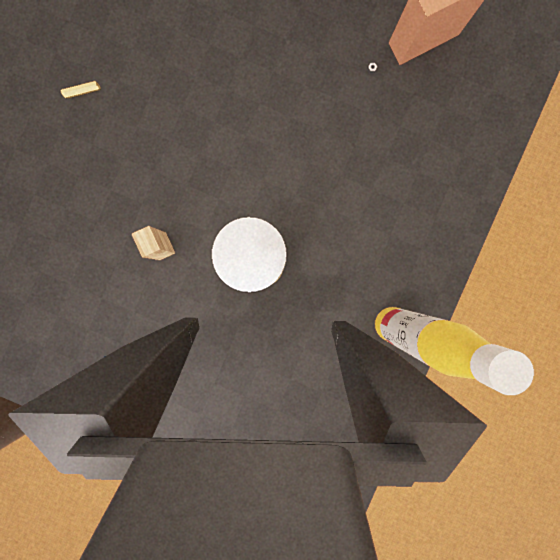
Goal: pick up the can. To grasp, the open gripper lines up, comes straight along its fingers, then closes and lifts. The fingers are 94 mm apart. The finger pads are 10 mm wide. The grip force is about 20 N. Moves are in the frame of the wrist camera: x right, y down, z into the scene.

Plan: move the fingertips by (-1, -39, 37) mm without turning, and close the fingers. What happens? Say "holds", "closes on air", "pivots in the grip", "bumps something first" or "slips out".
holds

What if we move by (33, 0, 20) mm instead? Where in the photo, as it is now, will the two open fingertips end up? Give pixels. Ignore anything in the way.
(250, 318) and (367, 320)

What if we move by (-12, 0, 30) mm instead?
(199, 315) and (309, 318)
